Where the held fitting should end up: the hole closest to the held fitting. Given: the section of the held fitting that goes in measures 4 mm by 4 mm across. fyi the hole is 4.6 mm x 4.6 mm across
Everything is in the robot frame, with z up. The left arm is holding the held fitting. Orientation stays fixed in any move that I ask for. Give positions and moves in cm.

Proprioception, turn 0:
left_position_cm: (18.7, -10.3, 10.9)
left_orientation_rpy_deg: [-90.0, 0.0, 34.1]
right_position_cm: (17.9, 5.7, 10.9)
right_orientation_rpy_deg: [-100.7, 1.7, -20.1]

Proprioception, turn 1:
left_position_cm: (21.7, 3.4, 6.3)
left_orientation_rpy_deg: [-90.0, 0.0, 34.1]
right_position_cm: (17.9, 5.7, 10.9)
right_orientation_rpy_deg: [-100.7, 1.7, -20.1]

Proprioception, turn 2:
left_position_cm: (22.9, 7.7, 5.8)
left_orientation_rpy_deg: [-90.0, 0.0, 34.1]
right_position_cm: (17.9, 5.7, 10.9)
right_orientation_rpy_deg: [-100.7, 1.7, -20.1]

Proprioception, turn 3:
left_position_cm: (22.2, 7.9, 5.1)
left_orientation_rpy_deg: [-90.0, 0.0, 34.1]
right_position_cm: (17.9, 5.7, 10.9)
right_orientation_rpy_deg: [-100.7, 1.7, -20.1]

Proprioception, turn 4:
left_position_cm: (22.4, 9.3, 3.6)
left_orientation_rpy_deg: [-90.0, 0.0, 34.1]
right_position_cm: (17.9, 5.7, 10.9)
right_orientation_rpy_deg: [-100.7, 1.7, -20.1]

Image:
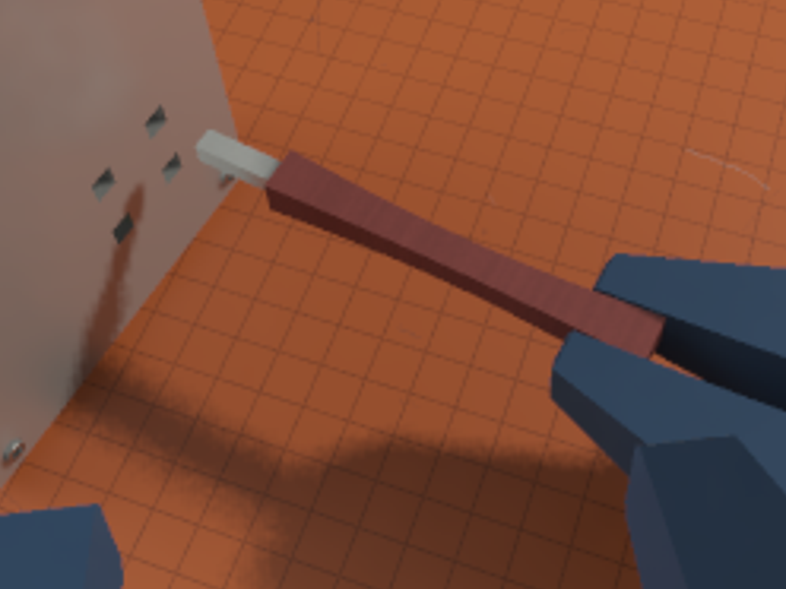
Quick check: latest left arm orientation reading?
[-90.0, 0.0, 34.1]

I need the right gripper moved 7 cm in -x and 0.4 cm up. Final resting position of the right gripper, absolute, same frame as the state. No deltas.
(10.9, 5.7, 11.3)
